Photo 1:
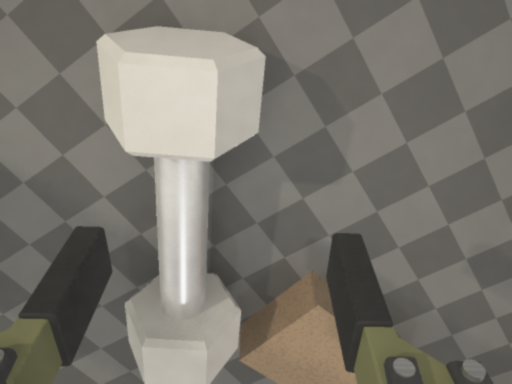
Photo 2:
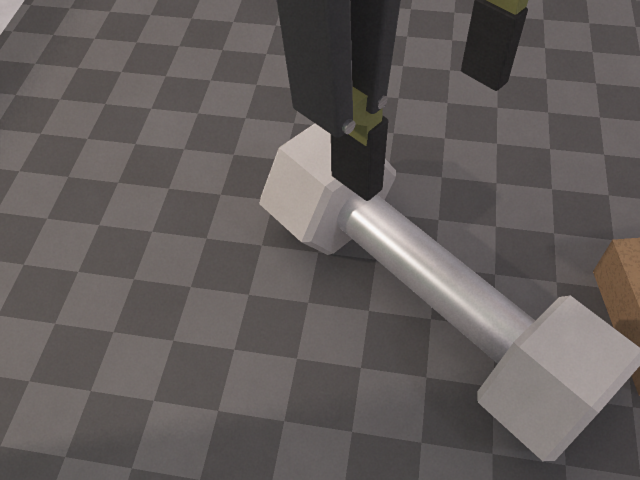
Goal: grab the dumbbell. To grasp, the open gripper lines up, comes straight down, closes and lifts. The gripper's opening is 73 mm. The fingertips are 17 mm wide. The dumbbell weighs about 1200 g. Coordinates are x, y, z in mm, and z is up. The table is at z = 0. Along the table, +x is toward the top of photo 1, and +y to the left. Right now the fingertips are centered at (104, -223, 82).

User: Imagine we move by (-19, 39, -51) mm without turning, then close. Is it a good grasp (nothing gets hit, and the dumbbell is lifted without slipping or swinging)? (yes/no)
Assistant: no
